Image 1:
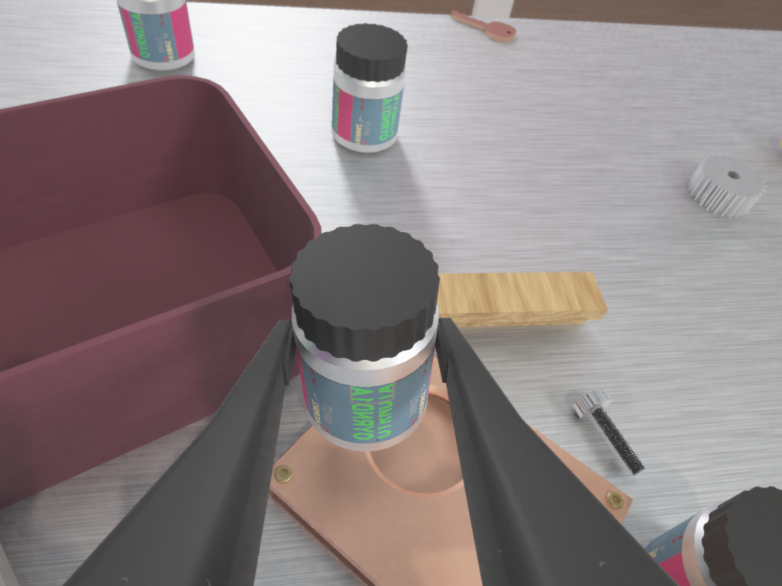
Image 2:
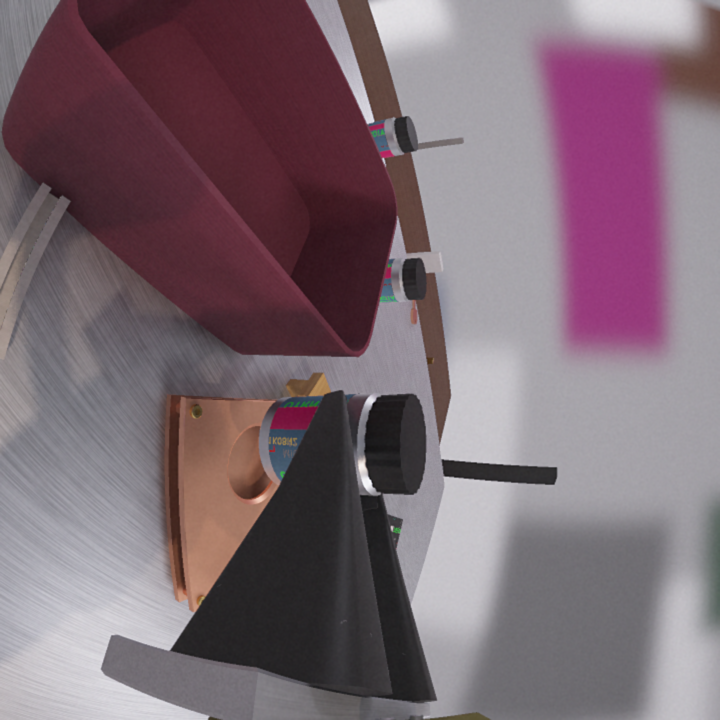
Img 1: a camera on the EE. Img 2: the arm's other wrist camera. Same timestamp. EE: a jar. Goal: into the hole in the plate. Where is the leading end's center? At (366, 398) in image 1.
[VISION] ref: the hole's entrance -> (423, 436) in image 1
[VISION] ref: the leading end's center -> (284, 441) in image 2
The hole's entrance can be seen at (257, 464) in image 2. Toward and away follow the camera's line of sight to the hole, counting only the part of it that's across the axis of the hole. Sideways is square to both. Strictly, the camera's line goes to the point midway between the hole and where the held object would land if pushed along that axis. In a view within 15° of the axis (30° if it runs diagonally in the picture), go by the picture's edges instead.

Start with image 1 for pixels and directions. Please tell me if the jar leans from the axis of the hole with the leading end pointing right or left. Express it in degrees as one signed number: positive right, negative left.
6
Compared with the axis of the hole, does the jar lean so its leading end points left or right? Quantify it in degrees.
right, 6°
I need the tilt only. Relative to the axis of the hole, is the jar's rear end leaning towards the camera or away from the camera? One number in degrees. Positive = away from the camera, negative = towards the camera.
3
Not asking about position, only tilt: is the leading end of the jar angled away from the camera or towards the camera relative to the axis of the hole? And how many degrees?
towards, 3°
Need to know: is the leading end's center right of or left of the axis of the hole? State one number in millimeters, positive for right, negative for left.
-22
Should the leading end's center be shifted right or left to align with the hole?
right
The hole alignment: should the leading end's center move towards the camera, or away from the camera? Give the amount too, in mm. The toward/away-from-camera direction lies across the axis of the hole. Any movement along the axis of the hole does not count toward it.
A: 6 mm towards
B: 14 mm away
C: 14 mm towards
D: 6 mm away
D
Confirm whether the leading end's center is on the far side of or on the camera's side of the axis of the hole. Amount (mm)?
camera's side, 6 mm
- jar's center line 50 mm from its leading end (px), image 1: (365, 292)
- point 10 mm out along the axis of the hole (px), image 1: (427, 424)
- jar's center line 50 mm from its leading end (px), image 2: (396, 444)
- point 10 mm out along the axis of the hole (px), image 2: (272, 468)
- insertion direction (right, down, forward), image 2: [-0.91, -0.02, 0.42]
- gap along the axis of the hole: 28 mm
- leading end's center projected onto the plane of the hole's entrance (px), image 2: (239, 432)
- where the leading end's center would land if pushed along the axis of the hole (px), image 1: (360, 435)
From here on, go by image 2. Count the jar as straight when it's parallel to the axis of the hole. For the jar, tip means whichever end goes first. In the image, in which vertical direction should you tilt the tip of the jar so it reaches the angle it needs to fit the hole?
Up
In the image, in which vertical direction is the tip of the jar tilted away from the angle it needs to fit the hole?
Down
